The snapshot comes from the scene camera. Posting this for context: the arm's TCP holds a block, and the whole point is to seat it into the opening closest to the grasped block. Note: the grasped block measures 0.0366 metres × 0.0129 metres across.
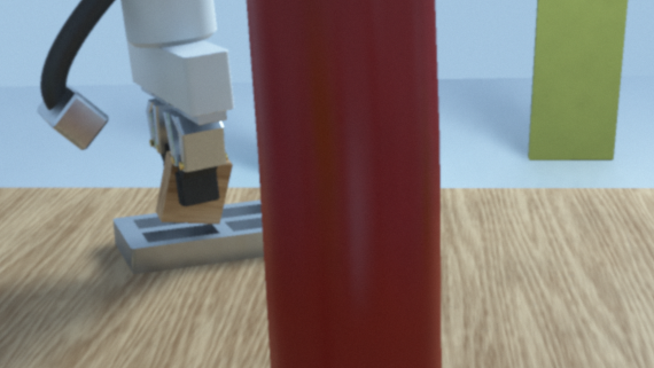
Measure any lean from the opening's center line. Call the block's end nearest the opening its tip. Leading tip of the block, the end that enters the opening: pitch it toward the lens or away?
Toward the lens
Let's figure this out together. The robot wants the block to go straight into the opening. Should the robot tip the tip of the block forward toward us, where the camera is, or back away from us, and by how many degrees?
Forward toward us, 8.8 degrees.
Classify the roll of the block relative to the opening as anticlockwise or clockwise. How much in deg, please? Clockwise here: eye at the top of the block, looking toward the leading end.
anticlockwise, 3.5°
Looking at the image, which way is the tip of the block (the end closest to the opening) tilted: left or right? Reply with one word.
left
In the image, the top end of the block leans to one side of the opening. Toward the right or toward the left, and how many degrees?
Toward the right, 13.8°
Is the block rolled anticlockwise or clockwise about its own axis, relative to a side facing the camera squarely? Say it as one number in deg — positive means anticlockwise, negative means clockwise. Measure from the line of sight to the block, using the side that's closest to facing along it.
+21.6
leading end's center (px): (187, 219)
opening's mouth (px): (180, 233)
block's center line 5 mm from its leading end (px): (188, 211)
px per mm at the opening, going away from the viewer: 0.5
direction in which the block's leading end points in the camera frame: [-0.20, 0.85, 0.49]
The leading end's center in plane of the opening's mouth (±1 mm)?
no
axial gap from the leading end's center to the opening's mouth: 8.2 mm
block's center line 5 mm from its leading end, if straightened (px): (186, 210)
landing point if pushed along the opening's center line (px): (188, 232)
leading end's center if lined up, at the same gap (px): (179, 219)
